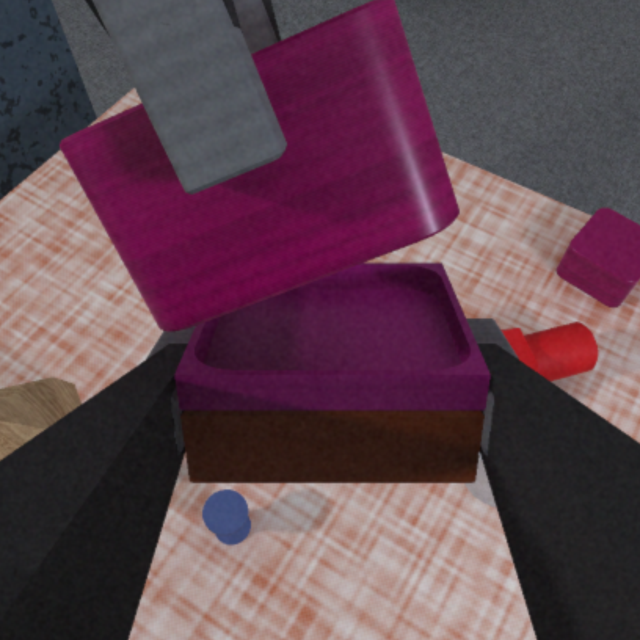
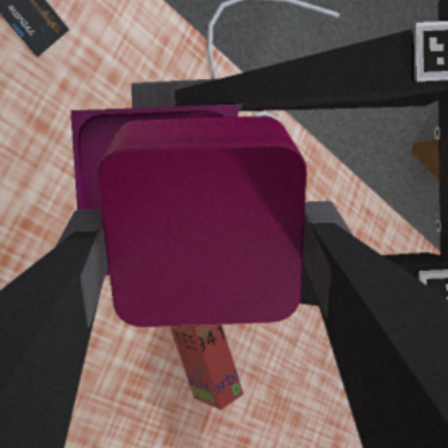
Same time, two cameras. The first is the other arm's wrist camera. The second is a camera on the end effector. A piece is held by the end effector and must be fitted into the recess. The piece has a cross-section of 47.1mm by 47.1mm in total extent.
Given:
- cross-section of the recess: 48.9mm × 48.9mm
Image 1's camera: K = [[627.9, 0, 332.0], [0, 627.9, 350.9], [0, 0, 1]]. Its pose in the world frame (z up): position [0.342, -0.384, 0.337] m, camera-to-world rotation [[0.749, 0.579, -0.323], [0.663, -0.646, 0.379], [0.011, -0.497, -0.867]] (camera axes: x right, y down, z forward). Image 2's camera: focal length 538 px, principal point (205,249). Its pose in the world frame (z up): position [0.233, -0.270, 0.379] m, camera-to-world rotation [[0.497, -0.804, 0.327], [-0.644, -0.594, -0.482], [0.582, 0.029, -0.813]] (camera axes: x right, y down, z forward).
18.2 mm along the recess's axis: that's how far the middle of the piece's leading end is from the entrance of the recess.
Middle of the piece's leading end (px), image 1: (310,241)
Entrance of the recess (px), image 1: (332,308)
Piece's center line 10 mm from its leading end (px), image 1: (286,185)
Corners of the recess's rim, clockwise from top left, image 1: (228,265), (436,265), (479,369), (185,369)
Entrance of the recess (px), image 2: (159,190)
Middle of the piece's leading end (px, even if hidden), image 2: (203,200)
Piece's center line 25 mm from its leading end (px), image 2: (204,237)
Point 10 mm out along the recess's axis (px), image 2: (158,189)
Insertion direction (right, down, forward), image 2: [-0.07, -0.08, 0.99]
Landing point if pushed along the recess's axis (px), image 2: (199,200)
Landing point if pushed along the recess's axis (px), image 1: (311,336)
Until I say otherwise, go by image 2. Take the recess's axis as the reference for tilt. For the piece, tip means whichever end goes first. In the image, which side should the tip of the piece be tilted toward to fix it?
Left
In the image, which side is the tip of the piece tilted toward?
Right
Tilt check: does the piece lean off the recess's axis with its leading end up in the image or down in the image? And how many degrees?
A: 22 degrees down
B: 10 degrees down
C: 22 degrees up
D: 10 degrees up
C
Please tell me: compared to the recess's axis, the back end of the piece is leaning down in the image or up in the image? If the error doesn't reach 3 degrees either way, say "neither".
Down
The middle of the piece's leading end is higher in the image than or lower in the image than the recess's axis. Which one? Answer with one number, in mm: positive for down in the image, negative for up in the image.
3.2
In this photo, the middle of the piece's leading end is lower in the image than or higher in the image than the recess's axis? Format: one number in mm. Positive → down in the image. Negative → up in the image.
3.2
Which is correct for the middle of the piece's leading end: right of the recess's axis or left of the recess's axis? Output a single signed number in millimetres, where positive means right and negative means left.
12.6
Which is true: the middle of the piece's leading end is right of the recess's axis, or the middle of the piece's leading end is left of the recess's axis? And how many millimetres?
Right, 12.6 mm
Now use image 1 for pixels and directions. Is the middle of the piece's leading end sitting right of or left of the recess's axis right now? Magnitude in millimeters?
Left, 4.0 mm
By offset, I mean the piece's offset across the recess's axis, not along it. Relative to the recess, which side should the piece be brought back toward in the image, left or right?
Right
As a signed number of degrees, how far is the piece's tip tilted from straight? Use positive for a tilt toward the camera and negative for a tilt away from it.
+4°
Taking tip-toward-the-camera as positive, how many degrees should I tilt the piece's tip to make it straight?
-4 degrees
